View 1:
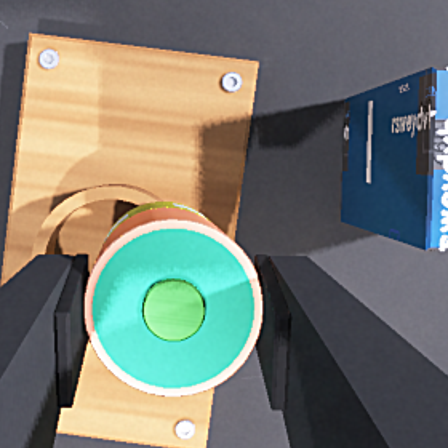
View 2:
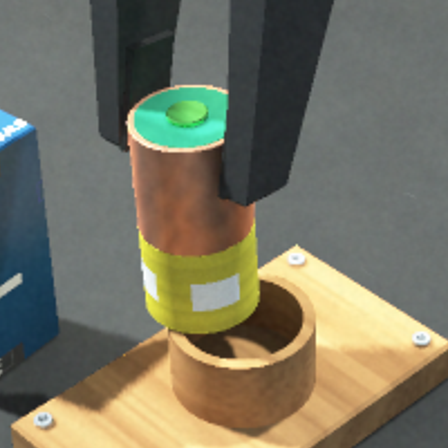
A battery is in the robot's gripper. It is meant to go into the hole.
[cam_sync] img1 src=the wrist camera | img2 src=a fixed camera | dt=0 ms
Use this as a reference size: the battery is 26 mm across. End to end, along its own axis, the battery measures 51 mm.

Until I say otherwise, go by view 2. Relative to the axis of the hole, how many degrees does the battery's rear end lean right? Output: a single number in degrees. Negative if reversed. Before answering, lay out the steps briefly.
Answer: Tip at (202, 298)
50 mm back along its center line: (187, 116)
If it were straight, that would be at (193, 119)
The difference has a component of 6.3 px left
At about 4.69 px/mm, that's 6.3 / 4.69 = 1.3 mm
Its rear end leans asin(1.3 / 50) = 1° that way, so its tip points right
Answer: -1
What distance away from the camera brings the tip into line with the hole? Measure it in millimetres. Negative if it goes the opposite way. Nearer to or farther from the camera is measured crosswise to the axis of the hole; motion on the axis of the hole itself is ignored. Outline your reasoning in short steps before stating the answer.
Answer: Tip at (202, 298), hole at (241, 317)
Gap along the axis ≈ 0.6 mm
Pushed straight in, it lands at (202, 300)
Its miss has a component of 19.1 px away from the camera
Scale that way ≈ 2.89 px/mm
Offset = 19.1 / 2.89 = 6.6 mm
Answer: -6.6
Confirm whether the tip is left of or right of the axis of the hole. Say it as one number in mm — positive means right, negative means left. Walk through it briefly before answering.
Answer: Tip at (202, 298), hole at (241, 317)
Gap along the axis ≈ 0.6 mm
Pushed straight in, it lands at (202, 300)
Its miss has a component of 37.7 px left
Scale that way ≈ 4.39 px/mm
Offset = 37.7 / 4.39 = 8.6 mm
Answer: -8.6
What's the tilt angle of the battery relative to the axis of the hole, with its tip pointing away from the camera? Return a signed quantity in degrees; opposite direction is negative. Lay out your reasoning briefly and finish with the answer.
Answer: Tip at (202, 298)
50 mm back along its center line: (187, 116)
If it were straight, that would be at (193, 119)
The difference has a component of 3.5 px away from the camera
At about 2.68 px/mm, that's 3.5 / 2.68 = 1.3 mm
Its rear end leans asin(1.3 / 50) = 1° that way, so its tip points towards the camera
Answer: -1
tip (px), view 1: (163, 263)
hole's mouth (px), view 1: (111, 266)
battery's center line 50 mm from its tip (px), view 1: (173, 309)
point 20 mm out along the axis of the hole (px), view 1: (103, 281)
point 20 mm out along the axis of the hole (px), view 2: (239, 249)
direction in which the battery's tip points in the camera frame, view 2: [0.07, 0.82, 0.57]
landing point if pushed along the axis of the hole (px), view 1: (163, 263)
